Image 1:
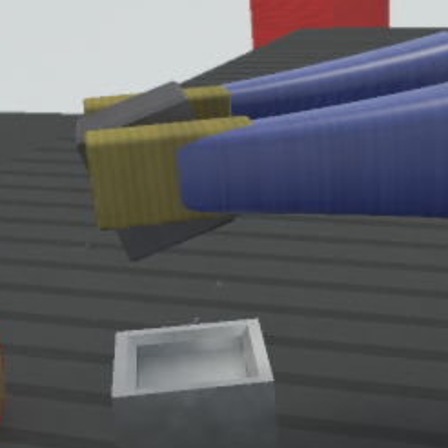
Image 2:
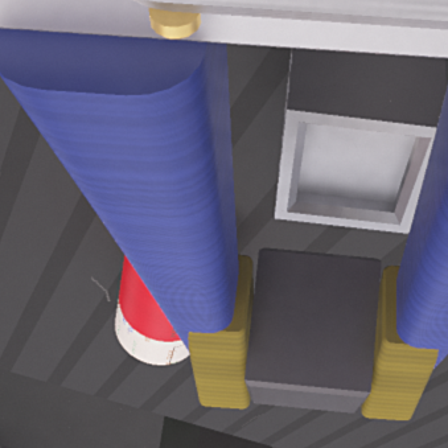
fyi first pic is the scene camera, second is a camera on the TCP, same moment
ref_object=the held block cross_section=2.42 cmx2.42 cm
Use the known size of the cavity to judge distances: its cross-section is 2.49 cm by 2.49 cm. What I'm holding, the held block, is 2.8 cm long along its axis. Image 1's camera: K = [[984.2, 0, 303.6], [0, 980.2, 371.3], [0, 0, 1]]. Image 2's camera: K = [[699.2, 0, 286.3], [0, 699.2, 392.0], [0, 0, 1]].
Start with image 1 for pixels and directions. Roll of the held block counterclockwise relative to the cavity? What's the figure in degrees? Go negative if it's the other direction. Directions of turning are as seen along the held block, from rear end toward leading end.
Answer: 3.8
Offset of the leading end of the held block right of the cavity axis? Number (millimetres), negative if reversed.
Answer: 0.7
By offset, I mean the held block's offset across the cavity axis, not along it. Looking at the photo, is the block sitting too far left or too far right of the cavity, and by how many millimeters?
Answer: Too far right, 0.7 mm
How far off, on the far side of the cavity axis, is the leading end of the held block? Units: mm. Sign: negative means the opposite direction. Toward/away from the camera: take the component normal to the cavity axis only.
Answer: 7.1
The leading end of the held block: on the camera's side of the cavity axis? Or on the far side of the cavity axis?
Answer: far side
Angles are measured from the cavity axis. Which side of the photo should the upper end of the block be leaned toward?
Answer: The right.
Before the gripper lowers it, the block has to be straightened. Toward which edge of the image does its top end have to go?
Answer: Right
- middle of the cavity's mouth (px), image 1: (190, 355)
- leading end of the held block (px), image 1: (179, 227)
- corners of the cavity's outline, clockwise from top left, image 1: (135, 338), (240, 328), (249, 373), (134, 385)
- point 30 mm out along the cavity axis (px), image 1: (177, 229)
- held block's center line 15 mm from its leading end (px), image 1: (152, 165)
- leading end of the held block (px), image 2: (318, 271)
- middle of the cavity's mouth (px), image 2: (353, 177)
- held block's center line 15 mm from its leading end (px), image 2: (311, 339)
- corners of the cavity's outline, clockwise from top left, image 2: (306, 130), (420, 143), (394, 219), (295, 207)
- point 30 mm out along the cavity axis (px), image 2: (350, 283)
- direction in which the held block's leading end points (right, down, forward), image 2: [0.10, -0.98, 0.16]
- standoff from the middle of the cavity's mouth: 28.2 mm
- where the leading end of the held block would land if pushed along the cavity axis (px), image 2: (323, 172)
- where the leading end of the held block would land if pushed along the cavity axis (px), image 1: (191, 342)
